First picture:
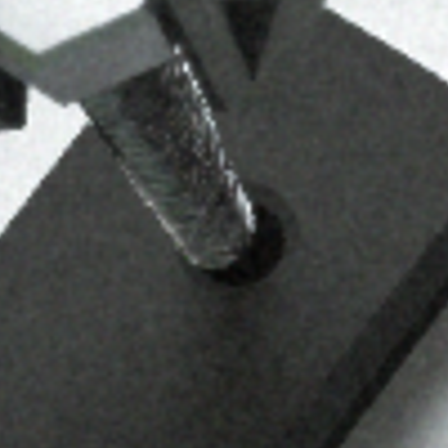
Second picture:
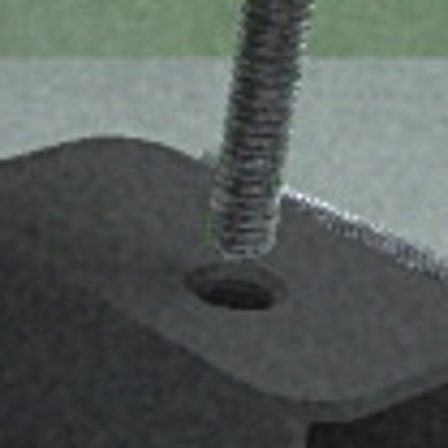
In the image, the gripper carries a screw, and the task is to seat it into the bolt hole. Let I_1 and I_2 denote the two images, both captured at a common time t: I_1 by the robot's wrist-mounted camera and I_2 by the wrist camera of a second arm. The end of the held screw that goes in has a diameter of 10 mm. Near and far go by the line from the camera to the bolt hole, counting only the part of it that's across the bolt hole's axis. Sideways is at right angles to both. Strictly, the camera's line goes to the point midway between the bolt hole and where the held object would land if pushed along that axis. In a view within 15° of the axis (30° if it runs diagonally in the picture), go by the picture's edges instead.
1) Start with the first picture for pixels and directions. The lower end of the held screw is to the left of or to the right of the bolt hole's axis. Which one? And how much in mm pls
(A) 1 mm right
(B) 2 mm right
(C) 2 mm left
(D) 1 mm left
C
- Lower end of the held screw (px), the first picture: (215, 230)
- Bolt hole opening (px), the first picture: (237, 238)
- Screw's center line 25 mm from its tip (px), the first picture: (170, 149)
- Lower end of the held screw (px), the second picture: (238, 245)
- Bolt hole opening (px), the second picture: (236, 286)
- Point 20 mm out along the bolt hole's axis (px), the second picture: (255, 158)
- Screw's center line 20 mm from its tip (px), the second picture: (259, 116)
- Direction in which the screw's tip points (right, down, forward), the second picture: [-0.08, 0.83, 0.56]
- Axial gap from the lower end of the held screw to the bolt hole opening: 6 mm
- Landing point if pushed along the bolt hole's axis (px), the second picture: (233, 280)
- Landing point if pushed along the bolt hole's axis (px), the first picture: (224, 244)
